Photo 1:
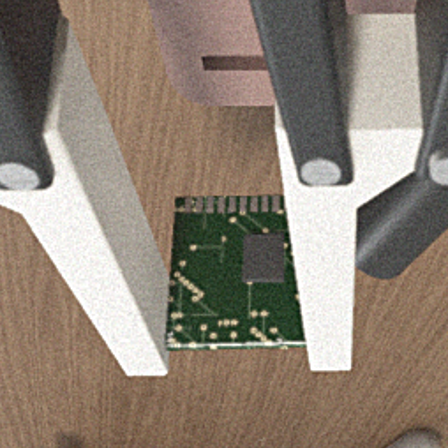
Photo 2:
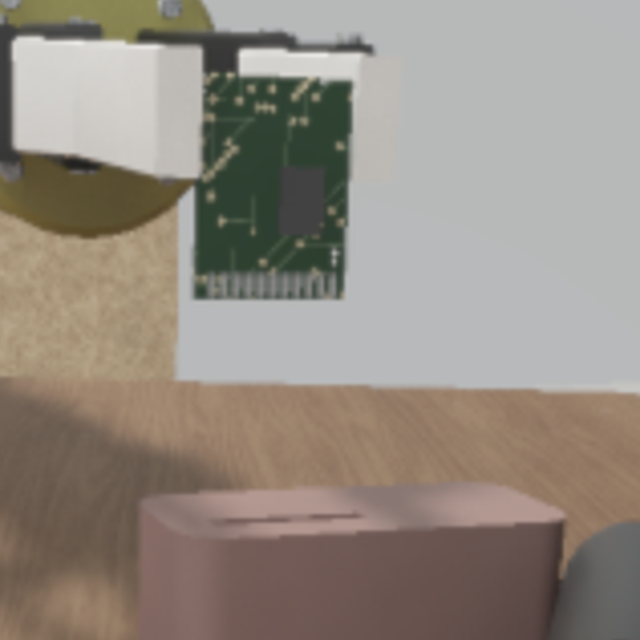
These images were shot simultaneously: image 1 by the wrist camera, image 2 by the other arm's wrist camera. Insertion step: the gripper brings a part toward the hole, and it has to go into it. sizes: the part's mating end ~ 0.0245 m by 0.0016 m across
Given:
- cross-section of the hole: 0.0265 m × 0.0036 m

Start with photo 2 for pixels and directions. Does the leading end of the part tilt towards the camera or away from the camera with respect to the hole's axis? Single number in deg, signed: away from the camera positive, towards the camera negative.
0
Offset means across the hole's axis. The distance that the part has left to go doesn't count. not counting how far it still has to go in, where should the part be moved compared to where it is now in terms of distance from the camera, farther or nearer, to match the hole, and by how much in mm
farther, 1.2 mm
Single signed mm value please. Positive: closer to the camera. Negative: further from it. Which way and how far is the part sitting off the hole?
1.2
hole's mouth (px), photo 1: (268,63)
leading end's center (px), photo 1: (242,197)
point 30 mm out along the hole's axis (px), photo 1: (266,178)
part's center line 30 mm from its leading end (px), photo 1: (238,334)
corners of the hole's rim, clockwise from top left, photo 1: (201,56), (333,55), (334,69), (204,70)
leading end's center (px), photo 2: (269,299)
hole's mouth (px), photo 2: (288,519)
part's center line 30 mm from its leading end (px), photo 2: (275,94)
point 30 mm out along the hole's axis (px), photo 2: (294,331)
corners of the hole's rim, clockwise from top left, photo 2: (207,520), (358,513), (367,517), (214,525)
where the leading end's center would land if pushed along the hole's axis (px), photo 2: (262,519)
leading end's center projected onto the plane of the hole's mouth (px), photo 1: (247,61)
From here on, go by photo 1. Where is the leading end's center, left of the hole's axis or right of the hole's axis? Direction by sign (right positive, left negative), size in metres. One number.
-0.0043
